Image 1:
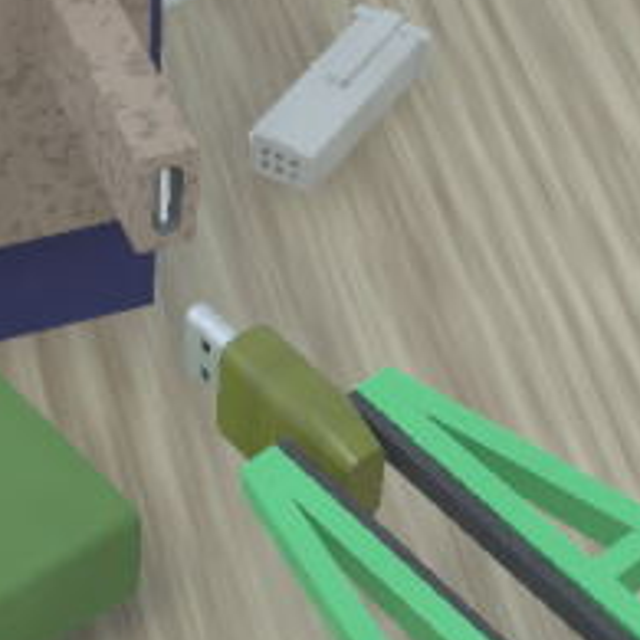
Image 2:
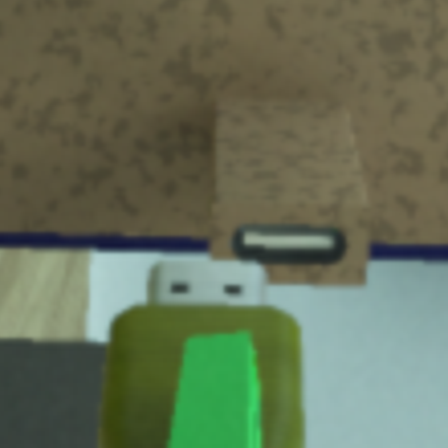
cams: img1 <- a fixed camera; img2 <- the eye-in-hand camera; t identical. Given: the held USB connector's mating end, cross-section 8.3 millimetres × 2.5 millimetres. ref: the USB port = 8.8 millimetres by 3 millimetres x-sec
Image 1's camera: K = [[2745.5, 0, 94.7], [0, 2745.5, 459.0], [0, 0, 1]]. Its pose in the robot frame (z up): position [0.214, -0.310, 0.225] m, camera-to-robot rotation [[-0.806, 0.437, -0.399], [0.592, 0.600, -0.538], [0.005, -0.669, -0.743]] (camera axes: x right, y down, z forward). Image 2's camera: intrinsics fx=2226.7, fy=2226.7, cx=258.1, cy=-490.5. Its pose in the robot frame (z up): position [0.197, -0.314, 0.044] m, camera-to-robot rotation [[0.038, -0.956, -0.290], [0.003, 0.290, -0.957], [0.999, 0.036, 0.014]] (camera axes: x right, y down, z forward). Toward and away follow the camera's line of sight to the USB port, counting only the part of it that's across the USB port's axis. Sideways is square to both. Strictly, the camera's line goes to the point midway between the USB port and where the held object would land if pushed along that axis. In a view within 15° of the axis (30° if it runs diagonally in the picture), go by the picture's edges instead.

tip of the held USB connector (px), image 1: (194, 333)
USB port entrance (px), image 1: (167, 200)
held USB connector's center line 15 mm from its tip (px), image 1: (297, 429)
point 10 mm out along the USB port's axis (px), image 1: (205, 271)
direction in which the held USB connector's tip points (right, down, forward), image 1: [-0.60, -0.60, 0.53]
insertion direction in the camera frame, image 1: [-0.32, -0.70, 0.63]
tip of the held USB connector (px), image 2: (207, 274)
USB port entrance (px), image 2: (289, 244)
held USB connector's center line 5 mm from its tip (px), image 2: (205, 320)
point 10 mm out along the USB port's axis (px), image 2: (293, 289)
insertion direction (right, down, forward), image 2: [-0.01, 0.01, 1.00]
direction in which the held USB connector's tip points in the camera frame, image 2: [0.00, -0.30, 0.95]
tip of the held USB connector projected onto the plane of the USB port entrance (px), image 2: (208, 222)
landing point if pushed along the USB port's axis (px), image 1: (151, 251)
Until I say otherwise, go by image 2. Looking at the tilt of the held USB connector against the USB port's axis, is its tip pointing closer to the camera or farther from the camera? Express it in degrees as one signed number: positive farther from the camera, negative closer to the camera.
-18
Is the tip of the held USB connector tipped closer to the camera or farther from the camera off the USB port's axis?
closer
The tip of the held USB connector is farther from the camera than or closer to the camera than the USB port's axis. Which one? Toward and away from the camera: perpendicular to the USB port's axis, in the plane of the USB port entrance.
closer
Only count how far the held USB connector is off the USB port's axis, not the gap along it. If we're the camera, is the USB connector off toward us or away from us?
toward us
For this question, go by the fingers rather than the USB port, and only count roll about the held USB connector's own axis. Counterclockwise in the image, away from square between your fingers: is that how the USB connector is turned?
No
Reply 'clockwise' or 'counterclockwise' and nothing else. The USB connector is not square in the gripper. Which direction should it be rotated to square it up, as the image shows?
counterclockwise
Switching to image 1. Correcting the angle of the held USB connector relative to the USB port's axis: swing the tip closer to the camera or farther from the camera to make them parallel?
farther
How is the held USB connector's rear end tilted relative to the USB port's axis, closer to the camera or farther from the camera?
farther
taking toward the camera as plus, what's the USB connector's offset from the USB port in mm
-5.2 mm
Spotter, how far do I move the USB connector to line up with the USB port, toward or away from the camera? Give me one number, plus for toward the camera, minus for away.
+5.2 mm
